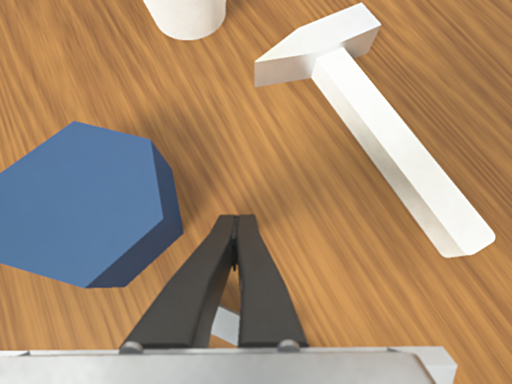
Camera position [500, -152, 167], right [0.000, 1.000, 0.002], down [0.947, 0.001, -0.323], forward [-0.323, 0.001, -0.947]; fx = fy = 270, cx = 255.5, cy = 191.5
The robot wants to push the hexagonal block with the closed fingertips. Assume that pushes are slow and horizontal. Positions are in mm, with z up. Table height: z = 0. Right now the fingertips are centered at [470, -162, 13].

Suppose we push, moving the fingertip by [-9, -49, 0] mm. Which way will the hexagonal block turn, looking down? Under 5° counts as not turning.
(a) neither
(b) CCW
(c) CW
a

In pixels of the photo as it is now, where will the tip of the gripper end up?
[153, 212]

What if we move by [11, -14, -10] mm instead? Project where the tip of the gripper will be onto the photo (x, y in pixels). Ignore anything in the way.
[214, 250]

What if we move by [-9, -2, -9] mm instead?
[235, 216]

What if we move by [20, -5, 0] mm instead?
[228, 265]

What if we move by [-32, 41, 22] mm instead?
[313, 161]

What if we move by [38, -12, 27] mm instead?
[203, 303]

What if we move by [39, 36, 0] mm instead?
[304, 301]
